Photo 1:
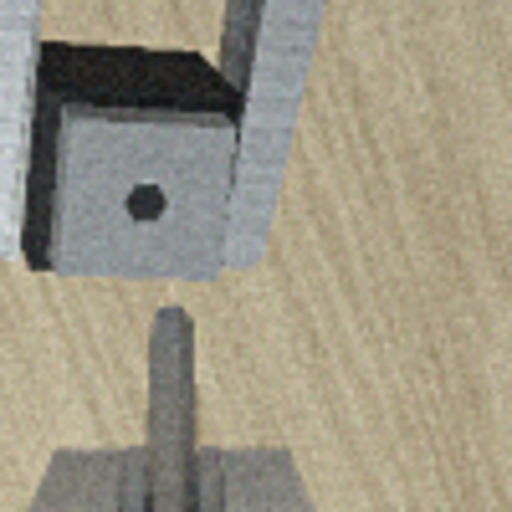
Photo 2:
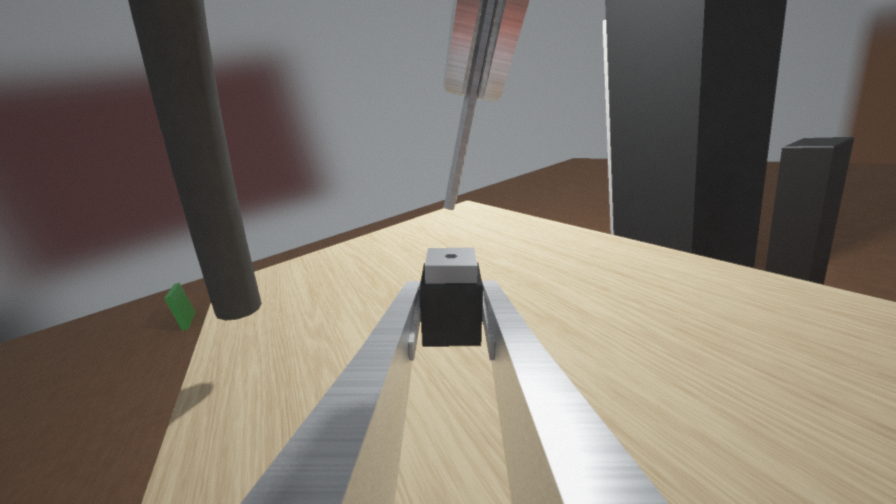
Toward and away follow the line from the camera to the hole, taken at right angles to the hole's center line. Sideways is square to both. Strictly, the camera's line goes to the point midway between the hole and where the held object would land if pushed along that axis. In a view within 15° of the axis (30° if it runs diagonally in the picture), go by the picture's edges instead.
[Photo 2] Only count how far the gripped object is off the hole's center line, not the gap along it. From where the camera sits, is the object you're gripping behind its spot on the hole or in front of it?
Behind
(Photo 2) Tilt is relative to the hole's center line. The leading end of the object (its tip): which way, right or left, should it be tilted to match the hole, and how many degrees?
Right, 11°
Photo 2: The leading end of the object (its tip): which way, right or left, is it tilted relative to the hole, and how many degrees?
Left, 11°
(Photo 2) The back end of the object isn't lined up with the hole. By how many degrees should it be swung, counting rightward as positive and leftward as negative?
-11°
